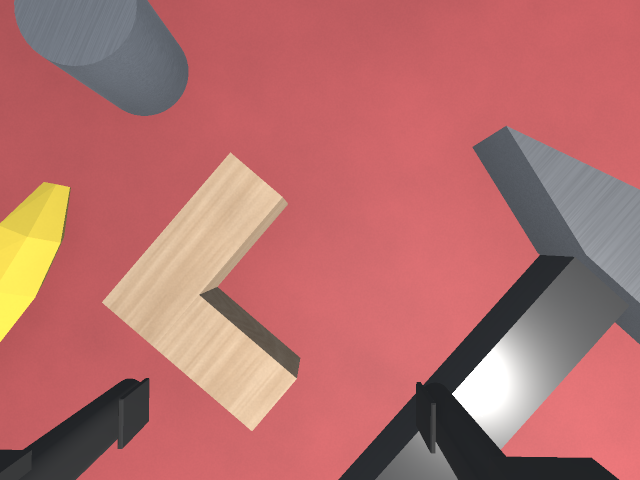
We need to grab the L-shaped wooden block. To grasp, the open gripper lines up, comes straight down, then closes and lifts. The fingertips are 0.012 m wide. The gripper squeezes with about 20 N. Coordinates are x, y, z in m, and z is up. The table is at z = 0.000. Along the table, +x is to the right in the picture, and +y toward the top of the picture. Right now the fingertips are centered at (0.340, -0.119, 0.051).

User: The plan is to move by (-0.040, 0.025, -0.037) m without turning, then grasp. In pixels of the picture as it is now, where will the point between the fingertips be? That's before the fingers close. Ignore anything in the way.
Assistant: (186, 295)

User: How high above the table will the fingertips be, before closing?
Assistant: 0.014 m

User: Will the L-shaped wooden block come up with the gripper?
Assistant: Yes

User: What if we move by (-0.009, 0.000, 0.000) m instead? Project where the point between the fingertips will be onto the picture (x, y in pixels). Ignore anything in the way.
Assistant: (251, 401)
